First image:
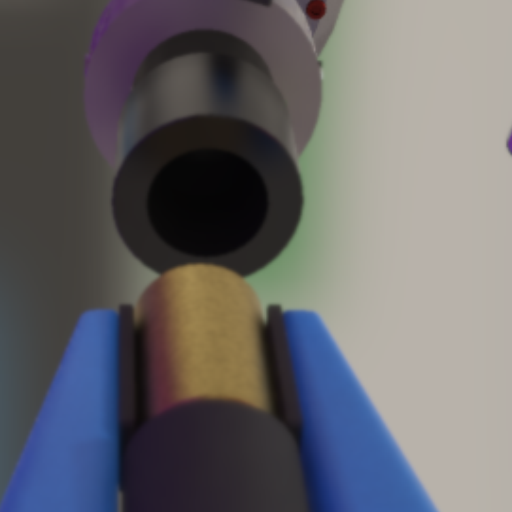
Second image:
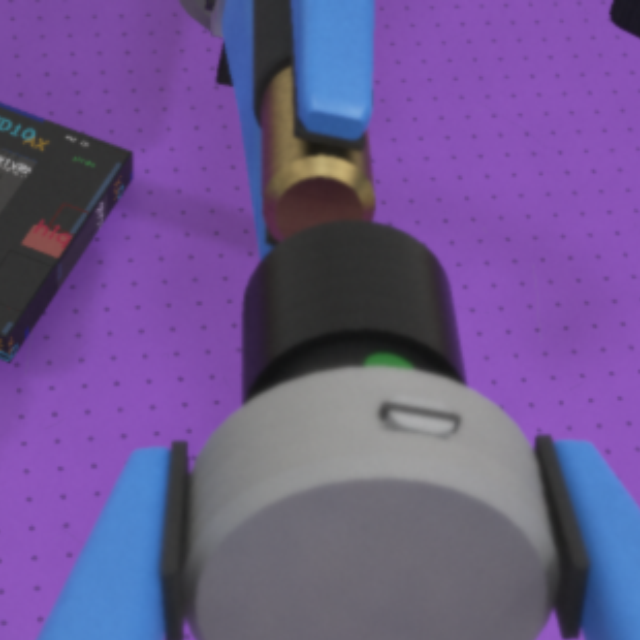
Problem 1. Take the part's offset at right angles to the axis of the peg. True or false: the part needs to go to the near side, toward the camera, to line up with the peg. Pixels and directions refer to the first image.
False
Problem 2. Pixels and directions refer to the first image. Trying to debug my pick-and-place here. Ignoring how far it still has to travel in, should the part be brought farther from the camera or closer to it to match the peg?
Farther
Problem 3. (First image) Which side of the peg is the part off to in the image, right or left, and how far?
Right, 2.8 mm
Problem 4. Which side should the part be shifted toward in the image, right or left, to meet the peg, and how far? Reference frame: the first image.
Left, 2.8 mm
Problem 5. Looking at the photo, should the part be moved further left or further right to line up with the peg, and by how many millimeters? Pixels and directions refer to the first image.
Further left, 2.8 mm
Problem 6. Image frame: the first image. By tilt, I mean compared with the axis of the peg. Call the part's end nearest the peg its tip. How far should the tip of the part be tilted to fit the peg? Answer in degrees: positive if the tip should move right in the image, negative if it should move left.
+1.8°
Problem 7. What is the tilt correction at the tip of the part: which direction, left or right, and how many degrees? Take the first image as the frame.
Right, 1.8°
